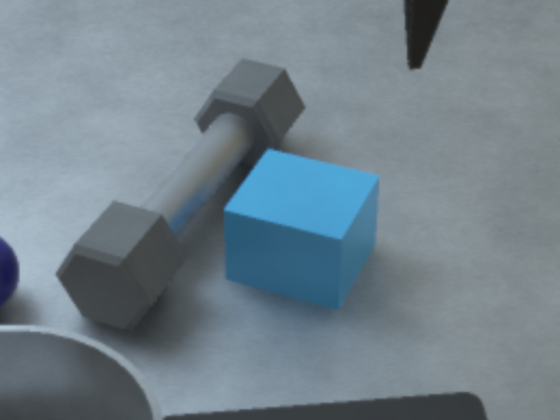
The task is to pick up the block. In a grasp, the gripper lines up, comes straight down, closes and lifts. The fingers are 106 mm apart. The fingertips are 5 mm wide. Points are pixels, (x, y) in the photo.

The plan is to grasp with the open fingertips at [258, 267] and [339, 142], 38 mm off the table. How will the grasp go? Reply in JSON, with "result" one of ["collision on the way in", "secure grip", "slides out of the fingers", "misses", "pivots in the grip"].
{"result": "secure grip"}
